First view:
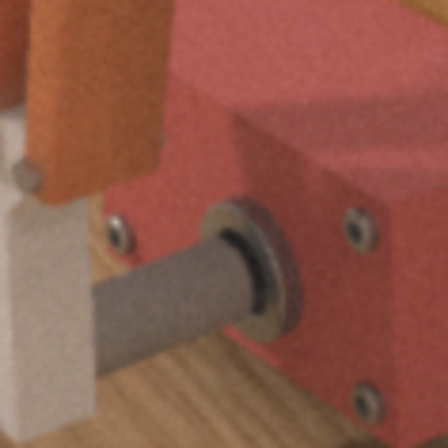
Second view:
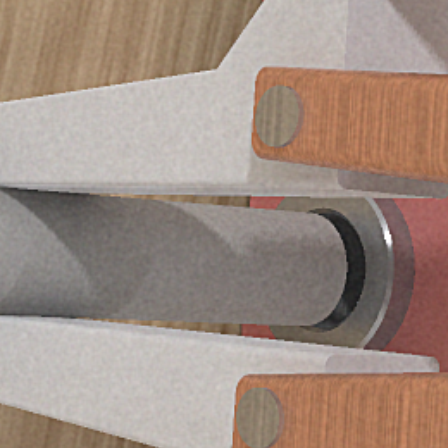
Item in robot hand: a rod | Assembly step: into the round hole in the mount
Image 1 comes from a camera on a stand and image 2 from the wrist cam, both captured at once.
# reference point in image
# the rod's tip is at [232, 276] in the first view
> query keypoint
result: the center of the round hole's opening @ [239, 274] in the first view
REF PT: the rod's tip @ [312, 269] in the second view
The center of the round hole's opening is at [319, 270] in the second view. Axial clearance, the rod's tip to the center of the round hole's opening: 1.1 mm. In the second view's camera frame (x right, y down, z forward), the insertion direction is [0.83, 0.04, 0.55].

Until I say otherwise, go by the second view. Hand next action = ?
It's lined up and straight, so push it straight in.
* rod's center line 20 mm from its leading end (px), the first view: [111, 325]
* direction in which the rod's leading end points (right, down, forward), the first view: [0.82, -0.36, 0.44]
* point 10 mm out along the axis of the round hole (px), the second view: [250, 265]
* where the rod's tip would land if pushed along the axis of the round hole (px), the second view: [319, 270]
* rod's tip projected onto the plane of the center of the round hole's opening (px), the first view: [239, 274]
